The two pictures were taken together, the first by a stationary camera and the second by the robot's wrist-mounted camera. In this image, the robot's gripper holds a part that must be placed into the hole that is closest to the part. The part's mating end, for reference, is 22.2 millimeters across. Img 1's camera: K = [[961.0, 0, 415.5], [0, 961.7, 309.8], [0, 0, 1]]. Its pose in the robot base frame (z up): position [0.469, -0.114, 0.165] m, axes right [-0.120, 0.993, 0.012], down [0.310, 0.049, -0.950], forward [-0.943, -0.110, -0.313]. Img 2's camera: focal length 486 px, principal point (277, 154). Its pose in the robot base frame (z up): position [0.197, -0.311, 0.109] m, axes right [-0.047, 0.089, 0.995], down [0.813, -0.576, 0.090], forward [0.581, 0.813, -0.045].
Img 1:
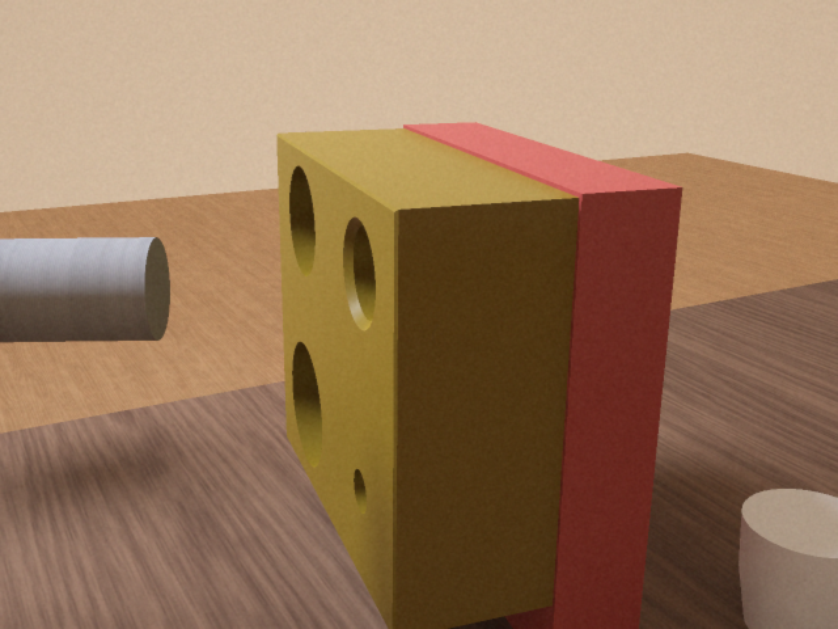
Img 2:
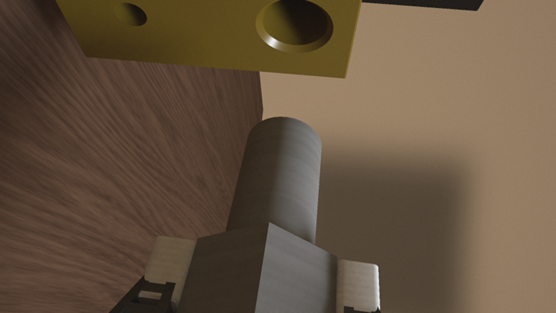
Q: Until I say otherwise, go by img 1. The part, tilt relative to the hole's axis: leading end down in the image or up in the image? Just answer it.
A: down
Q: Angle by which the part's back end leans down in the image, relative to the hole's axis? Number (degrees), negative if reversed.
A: -4.3
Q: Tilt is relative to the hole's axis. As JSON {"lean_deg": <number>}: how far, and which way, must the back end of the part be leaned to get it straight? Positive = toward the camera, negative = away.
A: {"lean_deg": 18.1}
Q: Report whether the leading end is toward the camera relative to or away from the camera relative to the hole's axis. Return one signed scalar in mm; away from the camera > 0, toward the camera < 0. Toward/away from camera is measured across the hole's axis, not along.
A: -1.2
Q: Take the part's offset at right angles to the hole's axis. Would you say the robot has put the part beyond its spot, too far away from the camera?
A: No
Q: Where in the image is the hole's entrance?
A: (358, 274)
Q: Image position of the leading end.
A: (158, 288)
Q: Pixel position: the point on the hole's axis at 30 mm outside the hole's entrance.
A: (228, 285)
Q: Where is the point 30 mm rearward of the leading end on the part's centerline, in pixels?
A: (17, 290)
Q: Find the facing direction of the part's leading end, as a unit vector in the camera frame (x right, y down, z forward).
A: [1.00, -0.01, 0.02]
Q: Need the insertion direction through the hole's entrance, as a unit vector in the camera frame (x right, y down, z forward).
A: [0.94, -0.10, 0.33]
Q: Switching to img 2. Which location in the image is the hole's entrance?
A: (294, 27)
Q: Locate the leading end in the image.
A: (284, 145)
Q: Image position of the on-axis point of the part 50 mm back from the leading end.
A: (261, 296)
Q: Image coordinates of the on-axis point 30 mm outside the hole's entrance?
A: (286, 101)
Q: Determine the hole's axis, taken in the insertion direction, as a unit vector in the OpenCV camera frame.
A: [0.10, -0.88, 0.46]
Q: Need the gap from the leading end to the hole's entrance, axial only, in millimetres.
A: 45.3 mm
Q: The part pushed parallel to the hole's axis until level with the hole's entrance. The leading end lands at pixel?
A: (296, 29)
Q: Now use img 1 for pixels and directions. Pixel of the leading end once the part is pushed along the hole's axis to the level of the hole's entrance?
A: (359, 271)
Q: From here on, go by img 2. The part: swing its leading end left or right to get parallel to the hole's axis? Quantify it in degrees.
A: left, 1.8°
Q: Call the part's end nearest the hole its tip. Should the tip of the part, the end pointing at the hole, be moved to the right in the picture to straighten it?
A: No
